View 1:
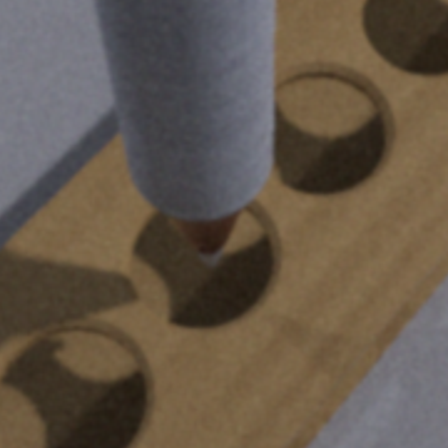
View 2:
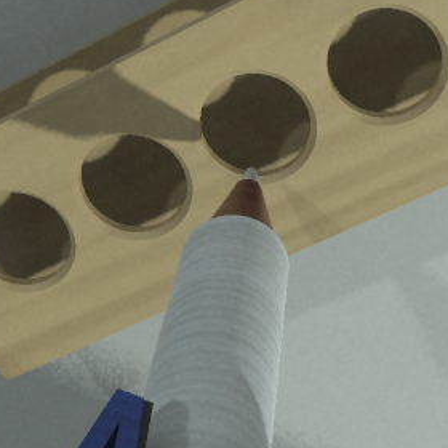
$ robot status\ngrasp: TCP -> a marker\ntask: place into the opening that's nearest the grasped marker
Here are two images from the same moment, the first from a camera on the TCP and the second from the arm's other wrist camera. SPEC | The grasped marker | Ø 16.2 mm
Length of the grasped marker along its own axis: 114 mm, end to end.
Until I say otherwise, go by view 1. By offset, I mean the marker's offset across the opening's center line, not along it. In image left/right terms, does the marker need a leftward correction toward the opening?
Yes

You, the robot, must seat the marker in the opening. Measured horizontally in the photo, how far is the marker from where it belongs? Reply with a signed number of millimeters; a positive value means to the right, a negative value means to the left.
+1.2 mm

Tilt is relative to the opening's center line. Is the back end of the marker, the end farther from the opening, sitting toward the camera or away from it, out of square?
Away from it

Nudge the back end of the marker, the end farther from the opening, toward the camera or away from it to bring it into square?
Toward the camera

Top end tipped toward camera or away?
away

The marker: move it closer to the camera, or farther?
Farther

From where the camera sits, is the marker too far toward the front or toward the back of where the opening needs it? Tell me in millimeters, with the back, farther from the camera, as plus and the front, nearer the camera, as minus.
-3.9 mm

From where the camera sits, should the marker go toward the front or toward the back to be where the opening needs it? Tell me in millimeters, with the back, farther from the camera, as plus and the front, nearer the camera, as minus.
+3.9 mm
